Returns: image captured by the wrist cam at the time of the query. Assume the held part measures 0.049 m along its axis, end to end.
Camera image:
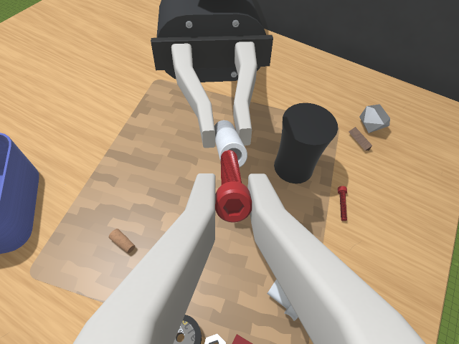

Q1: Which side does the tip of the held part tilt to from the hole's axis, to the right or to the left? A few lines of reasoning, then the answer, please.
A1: Tip at (228, 157)
30 mm back along its center line: (231, 183)
If it were straight, that would be at (237, 182)
The difference has a component of 5.9 px to the left
At about 2.61 px/mm, that's 5.9 / 2.61 = 2.3 mm
Its back end leans asin(2.3 / 30) = 4° that way, so its tip points to the right
=> Right
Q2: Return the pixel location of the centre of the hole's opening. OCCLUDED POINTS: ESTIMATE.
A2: (233, 156)
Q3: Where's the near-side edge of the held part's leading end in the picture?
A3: (226, 150)
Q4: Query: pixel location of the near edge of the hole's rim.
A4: (230, 148)
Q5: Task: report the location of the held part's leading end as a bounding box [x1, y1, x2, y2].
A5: [220, 149, 236, 165]
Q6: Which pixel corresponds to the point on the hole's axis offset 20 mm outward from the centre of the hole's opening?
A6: (239, 171)
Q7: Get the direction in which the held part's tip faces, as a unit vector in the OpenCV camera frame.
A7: [-0.05, -0.37, 0.93]
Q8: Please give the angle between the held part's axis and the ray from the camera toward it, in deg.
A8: 20
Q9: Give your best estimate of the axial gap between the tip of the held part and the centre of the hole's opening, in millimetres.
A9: 2.3
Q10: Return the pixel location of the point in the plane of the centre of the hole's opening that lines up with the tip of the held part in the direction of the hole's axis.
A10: (228, 156)
